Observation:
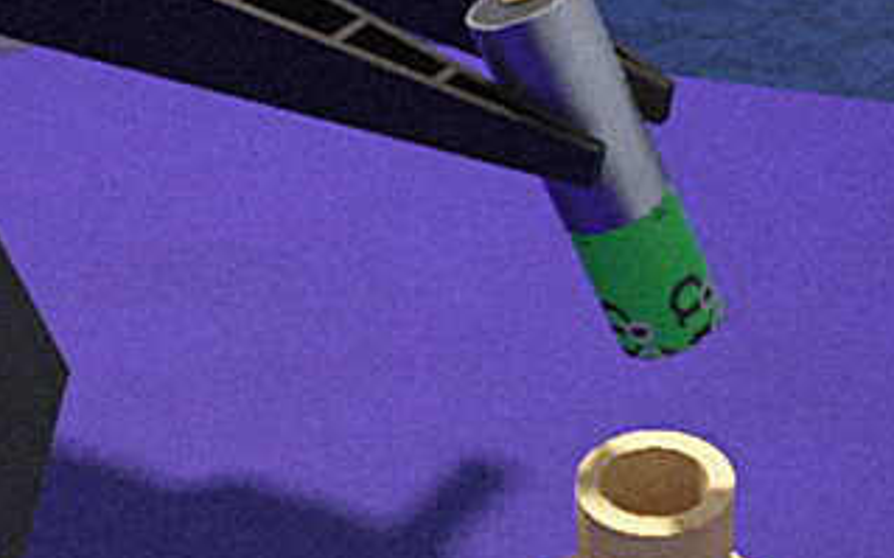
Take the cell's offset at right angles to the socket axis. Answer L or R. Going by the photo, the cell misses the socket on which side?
R

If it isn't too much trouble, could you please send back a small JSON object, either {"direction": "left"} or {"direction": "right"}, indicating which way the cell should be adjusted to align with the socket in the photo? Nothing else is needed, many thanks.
{"direction": "left"}

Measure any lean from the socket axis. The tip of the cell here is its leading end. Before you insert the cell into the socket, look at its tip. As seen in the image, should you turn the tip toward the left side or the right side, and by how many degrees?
The left side, 21 degrees

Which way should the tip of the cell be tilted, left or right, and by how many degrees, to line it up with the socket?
Left, 21 degrees

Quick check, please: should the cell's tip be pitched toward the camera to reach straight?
No

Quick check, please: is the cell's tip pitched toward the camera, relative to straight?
Yes

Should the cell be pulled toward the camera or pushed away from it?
pulled

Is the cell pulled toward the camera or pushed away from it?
pushed

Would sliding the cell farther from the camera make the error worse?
Yes
